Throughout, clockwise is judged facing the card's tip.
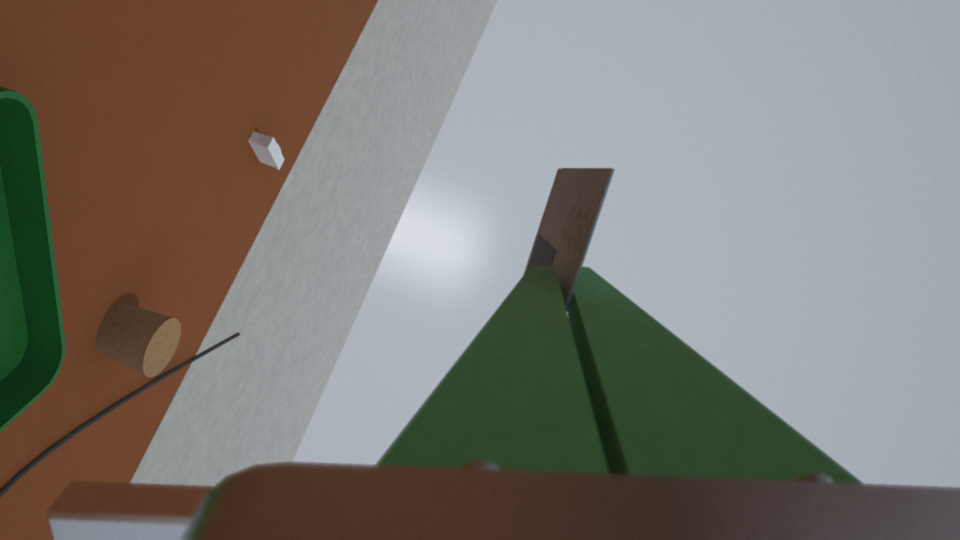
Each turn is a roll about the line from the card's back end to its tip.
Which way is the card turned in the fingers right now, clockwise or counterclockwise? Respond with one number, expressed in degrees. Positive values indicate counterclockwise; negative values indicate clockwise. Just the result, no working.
15
